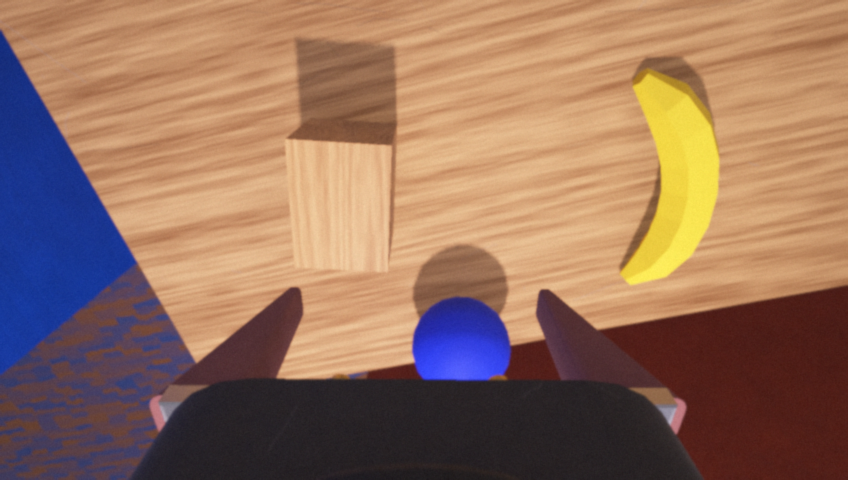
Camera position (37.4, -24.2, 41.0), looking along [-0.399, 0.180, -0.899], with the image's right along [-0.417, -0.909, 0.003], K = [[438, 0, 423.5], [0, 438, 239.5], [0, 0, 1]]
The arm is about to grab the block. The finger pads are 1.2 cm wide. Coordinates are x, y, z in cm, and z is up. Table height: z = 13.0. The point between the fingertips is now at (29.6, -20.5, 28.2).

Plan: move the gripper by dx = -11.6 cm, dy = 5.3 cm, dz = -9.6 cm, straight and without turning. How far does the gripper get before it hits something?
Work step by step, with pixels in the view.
Path of the gripper's tip: (420, 301) to (421, 379)
Height above the table: 15.2 cm to 5.6 cm
After 14.3 cm, a finger hits the ball at (485, 376).
Answer: About 14.3 cm

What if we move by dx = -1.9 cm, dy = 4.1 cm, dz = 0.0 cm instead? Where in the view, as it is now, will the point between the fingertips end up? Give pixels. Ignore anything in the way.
(344, 376)

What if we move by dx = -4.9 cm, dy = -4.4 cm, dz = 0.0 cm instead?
(579, 359)
